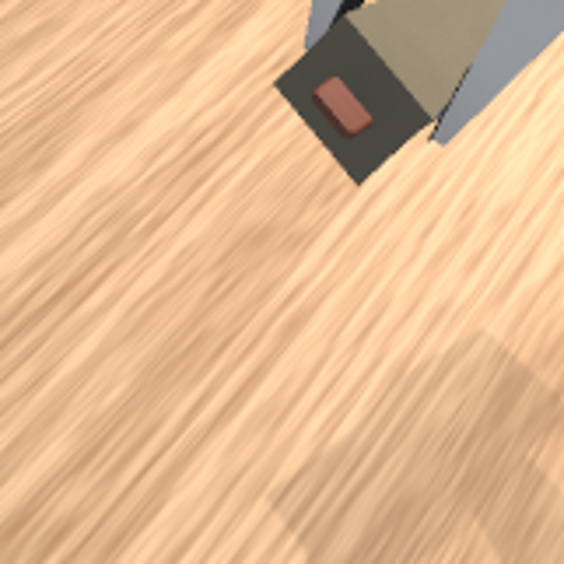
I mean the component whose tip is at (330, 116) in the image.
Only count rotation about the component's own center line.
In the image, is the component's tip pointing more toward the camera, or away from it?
Toward
